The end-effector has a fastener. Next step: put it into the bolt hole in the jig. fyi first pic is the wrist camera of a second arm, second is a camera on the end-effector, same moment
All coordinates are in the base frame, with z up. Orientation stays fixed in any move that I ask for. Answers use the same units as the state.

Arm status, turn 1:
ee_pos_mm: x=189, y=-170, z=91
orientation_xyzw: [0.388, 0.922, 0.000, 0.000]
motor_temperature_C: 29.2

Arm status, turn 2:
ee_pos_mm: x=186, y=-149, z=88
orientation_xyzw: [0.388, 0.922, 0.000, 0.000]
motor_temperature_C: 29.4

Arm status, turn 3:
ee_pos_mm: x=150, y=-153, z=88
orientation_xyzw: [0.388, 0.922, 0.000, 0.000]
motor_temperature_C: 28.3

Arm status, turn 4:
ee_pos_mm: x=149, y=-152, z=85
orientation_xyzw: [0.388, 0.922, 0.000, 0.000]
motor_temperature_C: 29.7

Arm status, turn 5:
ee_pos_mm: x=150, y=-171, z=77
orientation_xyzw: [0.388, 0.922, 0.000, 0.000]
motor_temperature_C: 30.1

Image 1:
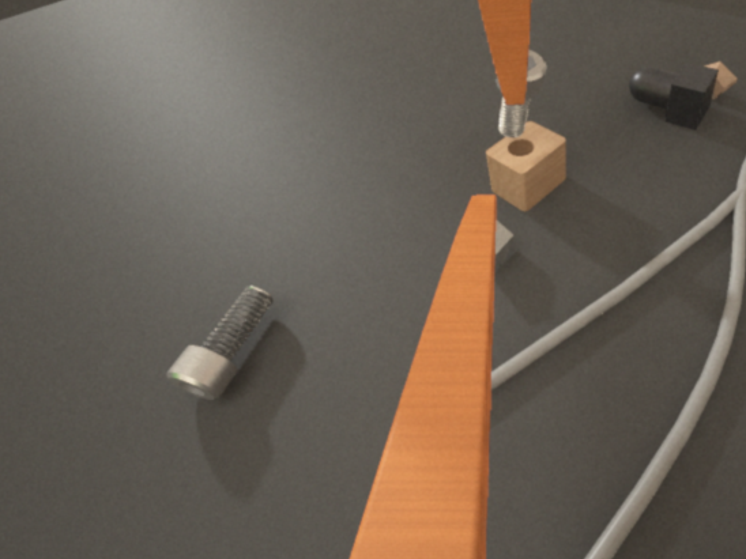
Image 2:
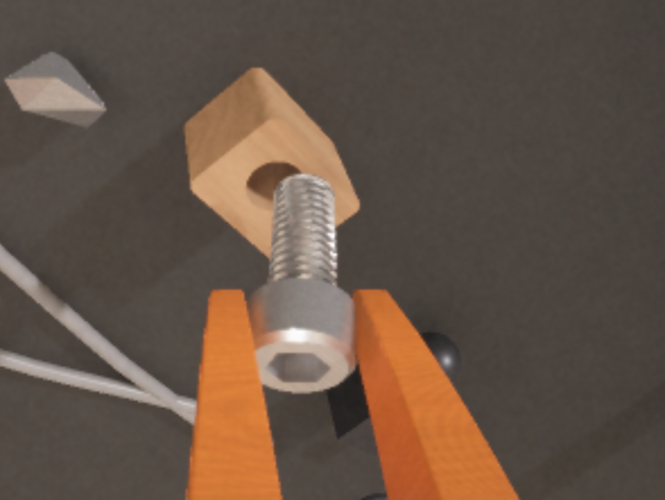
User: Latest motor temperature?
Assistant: 30.1 C
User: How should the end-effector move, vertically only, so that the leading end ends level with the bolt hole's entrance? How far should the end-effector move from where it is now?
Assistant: x=0, y=0, z=-11
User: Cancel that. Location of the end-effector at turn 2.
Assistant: x=186, y=-149, z=88
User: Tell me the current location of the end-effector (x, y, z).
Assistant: x=150, y=-171, z=77
